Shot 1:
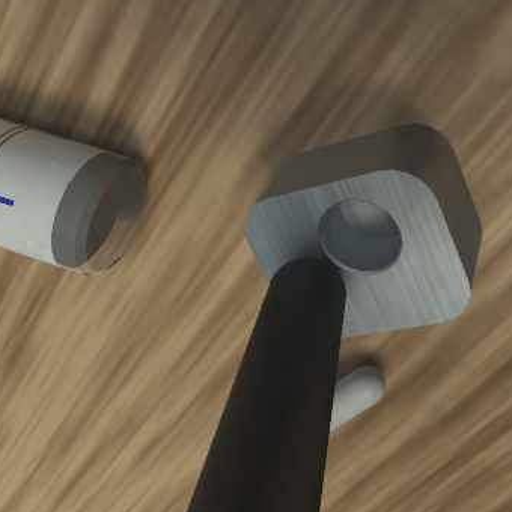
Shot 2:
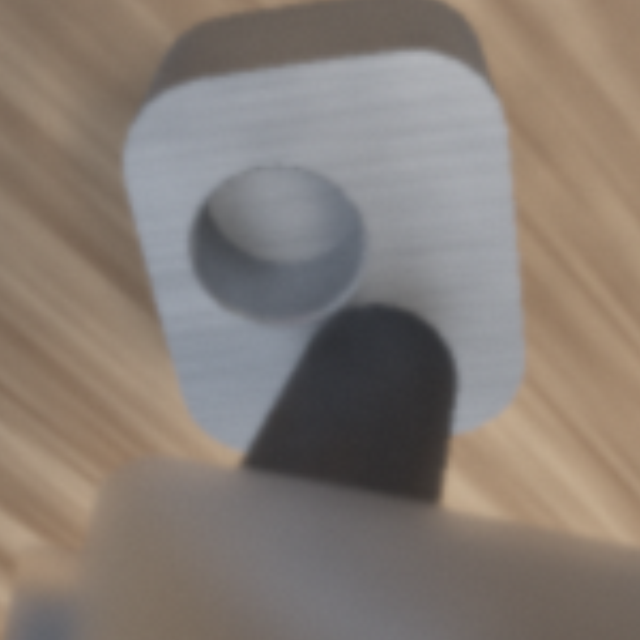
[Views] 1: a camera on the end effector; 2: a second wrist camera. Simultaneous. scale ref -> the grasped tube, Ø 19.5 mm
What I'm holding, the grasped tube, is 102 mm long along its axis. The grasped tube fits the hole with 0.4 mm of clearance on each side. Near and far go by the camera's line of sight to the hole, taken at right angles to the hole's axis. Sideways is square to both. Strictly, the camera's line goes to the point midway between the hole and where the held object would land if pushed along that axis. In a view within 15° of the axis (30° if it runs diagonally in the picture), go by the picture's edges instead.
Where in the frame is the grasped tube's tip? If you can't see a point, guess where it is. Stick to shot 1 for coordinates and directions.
[307, 293]
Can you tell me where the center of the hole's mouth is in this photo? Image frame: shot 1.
[359, 237]
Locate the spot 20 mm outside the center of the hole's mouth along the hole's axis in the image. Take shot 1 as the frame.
[335, 287]
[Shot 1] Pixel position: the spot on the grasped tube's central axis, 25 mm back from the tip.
[294, 348]
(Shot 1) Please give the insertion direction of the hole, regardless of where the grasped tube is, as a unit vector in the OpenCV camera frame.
[0.24, -0.39, 0.89]
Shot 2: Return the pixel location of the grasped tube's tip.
[378, 381]
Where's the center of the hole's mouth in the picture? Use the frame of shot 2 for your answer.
[278, 248]
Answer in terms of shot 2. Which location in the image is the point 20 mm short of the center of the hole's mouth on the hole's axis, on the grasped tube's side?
[268, 334]
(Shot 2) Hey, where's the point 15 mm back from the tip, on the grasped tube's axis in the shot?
[363, 423]
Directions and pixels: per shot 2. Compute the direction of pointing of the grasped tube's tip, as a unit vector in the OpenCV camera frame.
[0.13, -0.44, 0.89]
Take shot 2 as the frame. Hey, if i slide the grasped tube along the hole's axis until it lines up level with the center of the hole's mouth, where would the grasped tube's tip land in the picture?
[377, 359]
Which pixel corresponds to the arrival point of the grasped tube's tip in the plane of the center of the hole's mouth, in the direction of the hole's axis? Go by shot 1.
[314, 281]
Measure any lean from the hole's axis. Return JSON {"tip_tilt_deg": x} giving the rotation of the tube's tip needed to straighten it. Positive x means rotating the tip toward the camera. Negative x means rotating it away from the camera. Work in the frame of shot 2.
{"tip_tilt_deg": 15}
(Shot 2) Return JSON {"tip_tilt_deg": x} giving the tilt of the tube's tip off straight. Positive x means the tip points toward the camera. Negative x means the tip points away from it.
{"tip_tilt_deg": -15}
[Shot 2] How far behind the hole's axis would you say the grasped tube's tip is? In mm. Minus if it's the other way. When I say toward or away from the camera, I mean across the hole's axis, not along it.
15
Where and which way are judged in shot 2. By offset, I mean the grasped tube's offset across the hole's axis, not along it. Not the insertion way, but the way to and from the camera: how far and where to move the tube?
15 mm closer to the camera
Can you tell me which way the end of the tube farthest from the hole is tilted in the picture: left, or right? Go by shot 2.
Left
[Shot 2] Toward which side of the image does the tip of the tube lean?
Right
